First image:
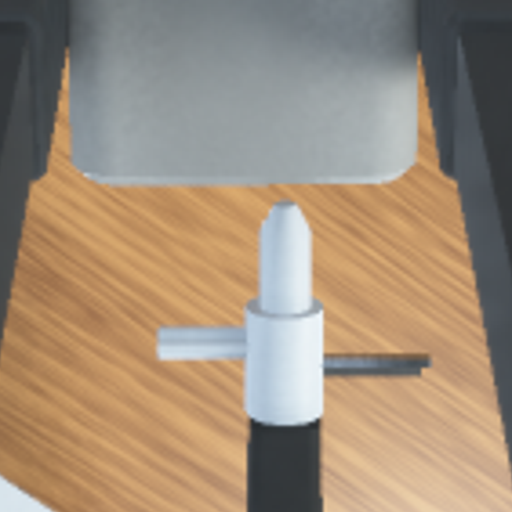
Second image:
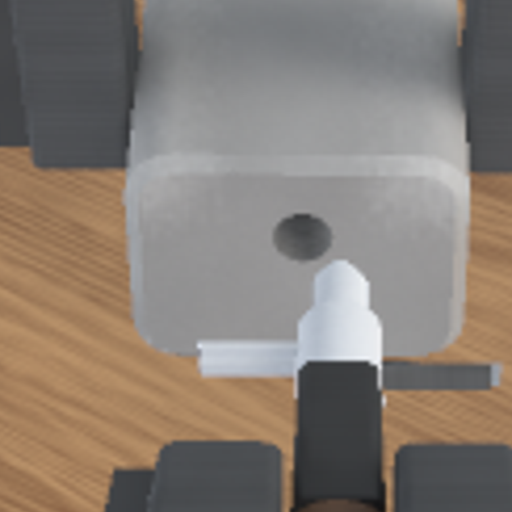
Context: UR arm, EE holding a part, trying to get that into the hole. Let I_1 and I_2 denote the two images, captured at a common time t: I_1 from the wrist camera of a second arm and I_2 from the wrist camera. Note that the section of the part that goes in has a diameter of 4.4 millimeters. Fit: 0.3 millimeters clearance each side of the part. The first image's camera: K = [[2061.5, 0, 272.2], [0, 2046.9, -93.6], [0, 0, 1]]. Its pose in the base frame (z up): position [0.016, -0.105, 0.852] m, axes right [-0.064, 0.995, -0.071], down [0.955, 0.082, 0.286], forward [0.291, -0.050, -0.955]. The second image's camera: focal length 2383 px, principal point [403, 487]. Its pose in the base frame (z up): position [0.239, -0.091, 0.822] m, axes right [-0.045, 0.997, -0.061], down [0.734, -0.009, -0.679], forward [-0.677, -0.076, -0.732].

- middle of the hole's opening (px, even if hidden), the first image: [248, 156]
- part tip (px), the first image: [285, 203]
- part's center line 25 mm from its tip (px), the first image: [284, 477]
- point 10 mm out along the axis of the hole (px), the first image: [249, 265]
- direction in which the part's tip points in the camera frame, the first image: [0.00, -0.99, -0.16]
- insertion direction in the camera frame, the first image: [0.00, -0.97, -0.24]
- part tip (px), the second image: [339, 269]
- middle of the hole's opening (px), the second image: [302, 238]
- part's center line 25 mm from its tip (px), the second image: [338, 457]
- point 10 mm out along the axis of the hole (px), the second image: [301, 314]
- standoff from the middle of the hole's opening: 4.3 mm
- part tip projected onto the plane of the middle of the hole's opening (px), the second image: [339, 237]
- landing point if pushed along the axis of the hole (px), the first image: [285, 157]

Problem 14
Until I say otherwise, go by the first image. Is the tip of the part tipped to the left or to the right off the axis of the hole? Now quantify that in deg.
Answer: 0°

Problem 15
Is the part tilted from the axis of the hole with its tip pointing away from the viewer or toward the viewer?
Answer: away

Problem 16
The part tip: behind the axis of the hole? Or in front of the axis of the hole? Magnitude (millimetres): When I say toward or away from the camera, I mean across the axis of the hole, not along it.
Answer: in front, 0.1 mm

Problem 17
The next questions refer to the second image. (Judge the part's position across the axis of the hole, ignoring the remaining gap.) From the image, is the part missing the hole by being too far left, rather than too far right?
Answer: No

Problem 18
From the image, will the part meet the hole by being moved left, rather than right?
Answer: Yes
